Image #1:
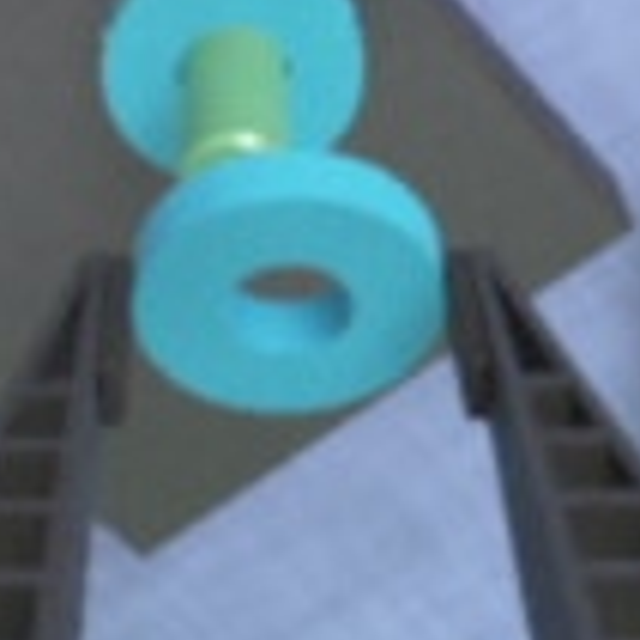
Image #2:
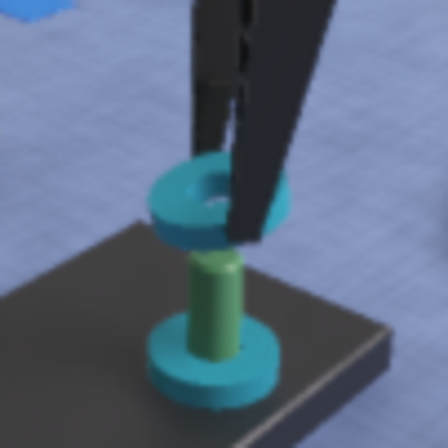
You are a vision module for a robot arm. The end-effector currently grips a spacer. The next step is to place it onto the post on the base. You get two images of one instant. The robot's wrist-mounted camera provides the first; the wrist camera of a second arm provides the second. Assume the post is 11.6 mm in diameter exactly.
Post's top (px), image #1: (234, 187)
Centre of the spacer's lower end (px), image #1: (286, 259)
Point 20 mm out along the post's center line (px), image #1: (236, 307)
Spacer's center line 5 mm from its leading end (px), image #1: (288, 299)
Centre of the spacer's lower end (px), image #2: (222, 213)
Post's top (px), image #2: (215, 255)
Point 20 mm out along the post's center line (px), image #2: (218, 170)
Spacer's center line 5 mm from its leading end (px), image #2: (217, 192)
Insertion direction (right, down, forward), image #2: [0.01, 0.91, 0.42]
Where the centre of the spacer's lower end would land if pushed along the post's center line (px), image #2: (220, 266)
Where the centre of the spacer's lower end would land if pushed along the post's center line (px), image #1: (282, 187)
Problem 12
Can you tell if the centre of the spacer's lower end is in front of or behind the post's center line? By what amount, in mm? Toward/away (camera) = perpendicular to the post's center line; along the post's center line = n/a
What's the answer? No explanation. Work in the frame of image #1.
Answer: 0.2 mm behind
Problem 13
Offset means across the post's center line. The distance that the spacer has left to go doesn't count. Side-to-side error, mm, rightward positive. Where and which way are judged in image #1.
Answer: 4.8 mm
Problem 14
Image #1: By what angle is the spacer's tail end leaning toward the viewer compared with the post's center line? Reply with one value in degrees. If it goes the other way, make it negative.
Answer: -12
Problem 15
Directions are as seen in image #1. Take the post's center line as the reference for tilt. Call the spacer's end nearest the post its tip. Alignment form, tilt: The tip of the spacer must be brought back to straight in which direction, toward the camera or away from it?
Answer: The tip must be brought back 12° away from the camera.
